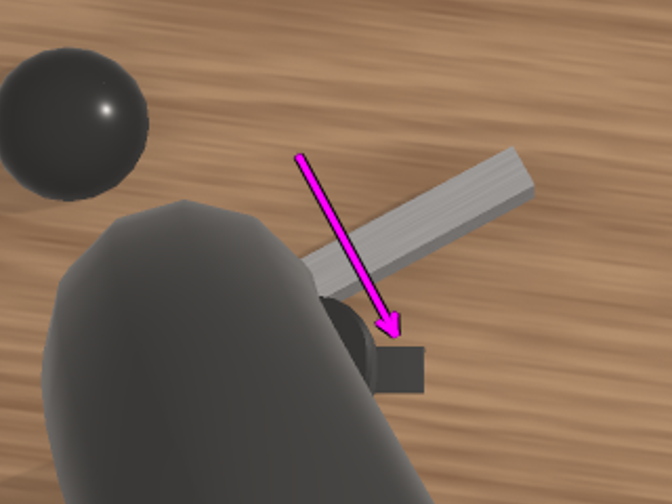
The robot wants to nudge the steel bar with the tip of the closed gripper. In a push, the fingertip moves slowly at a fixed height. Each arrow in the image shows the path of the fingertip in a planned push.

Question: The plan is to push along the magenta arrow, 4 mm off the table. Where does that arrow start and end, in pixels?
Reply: From (299, 157) to (394, 333)

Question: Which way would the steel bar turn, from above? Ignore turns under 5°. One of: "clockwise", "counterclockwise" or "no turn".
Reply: counterclockwise
